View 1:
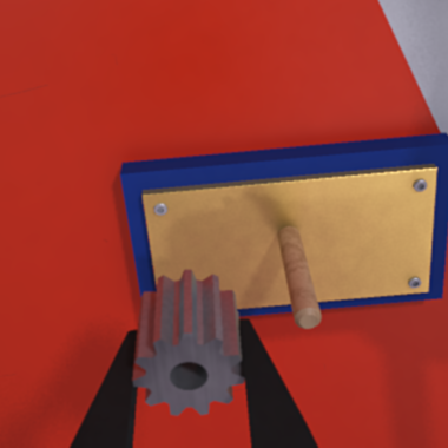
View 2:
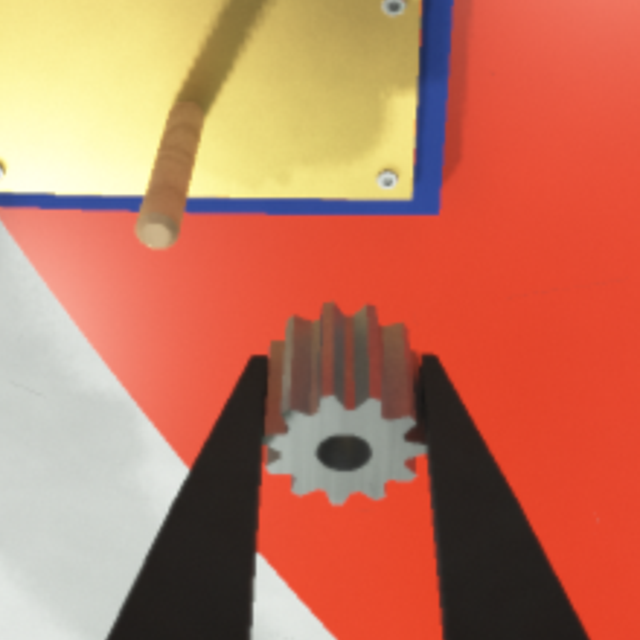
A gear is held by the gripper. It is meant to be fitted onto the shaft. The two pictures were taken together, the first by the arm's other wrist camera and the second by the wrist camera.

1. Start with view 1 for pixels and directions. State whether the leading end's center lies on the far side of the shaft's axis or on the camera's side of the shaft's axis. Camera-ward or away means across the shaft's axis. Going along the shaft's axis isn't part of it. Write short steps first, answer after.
View 1: leading end at (188,309), shaft at (308,321)
View 2: leading end at (343,358), shaft at (156,235)
Let g be the gap along the axis, d the offset away from view 1's camera, and s the offset to the right in view 1
s ≈ -31.6 mm
In view 1 it looks -8.8 mm out along the axis: 0.68 g + 0.73 d + 0.09 s = -8.8
In view 2 it looks 12.8 mm out along the axis: 0.6 g - 0.76 d + 0.25 s = 12.8
Solving: g = 11.1 mm, d = -18.5 mm
Final answer: Camera's side

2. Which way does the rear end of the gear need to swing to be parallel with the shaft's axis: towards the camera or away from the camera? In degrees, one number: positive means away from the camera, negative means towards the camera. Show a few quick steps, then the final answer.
Leading end at (188,309)
20 mm back along its center line: (188,368)
If it were straight, that would be at (188,368)
The difference has a component of 0.0 px away from the camera
At about 3.26 px/mm, that's 0.0 / 3.26 = 0.0 mm
Its rear end leans asin(0.0 / 20) = 0° that way
Final answer: 0
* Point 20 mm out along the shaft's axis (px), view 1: (321,375)
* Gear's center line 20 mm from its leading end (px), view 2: (343,442)
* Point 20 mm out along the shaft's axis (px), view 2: (137,309)
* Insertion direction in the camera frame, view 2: [-0.03, -0.44, 0.90]
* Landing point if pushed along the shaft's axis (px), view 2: (342,317)
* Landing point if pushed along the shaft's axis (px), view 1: (188,282)

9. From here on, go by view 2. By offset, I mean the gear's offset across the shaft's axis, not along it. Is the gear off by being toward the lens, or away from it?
Away from the lens, 13.3 mm.

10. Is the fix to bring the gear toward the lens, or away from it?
Toward the lens, 13.3 mm.
